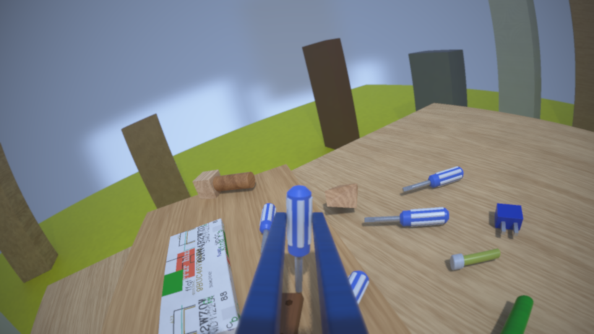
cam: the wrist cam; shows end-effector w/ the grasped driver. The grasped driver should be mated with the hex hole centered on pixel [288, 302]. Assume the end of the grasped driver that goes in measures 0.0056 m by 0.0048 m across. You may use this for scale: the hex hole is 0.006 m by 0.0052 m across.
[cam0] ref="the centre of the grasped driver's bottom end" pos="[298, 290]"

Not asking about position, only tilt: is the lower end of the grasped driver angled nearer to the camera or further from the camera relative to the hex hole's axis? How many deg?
Nearer, 4°
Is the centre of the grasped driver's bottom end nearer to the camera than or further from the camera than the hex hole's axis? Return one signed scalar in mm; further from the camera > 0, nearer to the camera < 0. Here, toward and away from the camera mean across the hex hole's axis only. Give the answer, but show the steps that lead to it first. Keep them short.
Lower end at [298, 290], hex hole at [288, 302]
Gap along the axis ≈ 4.2 mm
Pushed straight in, it lands at [300, 293]
Its miss has a component of 4.3 px further from the camera
Scale that way ≈ 1.06 px/mm
Offset = 4.3 / 1.06 = 4.1 mm
=> 4.1
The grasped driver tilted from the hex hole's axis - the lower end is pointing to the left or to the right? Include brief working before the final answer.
Lower end at [298, 290]
50 mm back along its center line: [299, 230]
If it were straight, that would be at [278, 239]
The difference has a component of 22.6 px to the right
At about 1.67 px/mm, that's 22.6 / 1.67 = 13.5 mm
Its top leans asin(13.5 / 50) = 16° that way, so its lower end points to the left
=> Left
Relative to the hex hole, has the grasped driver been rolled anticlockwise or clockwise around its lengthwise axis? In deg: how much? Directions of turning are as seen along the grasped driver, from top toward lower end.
Unclear from this view: probably between 18° clockwise and 21° anticlockwise. I'd look again from closer, or from another side.
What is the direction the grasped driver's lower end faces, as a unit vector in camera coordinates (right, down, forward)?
[0.00, 0.96, 0.27]
